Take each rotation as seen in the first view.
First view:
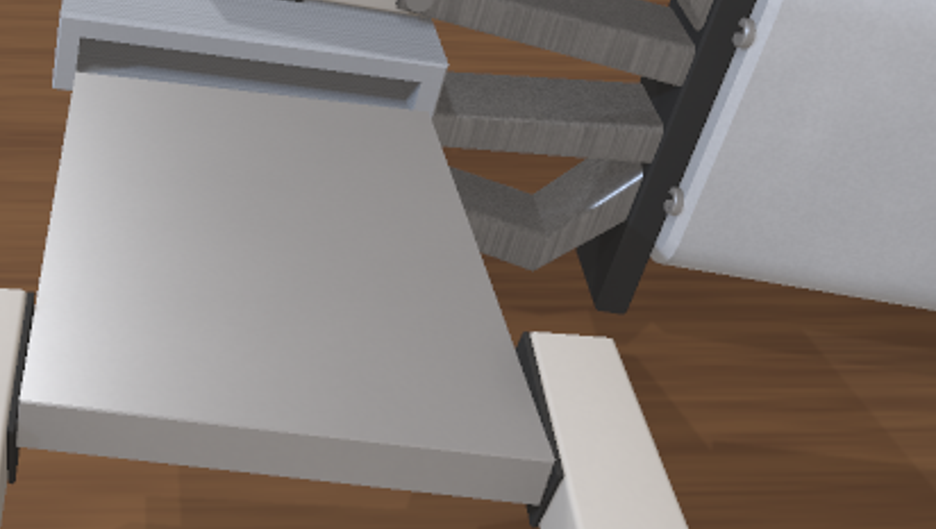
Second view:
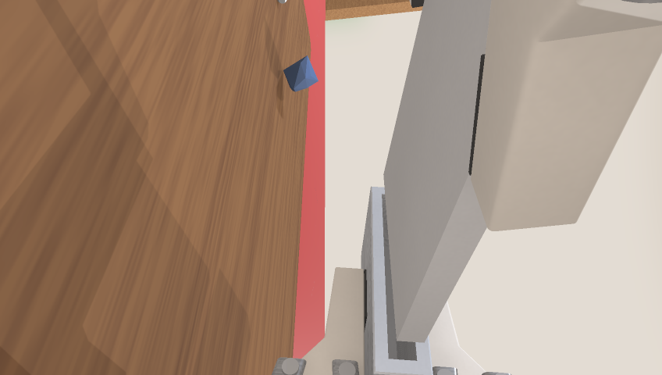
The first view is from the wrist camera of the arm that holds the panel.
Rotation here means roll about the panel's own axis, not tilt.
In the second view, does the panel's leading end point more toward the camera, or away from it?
away
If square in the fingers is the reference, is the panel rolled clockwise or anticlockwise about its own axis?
clockwise
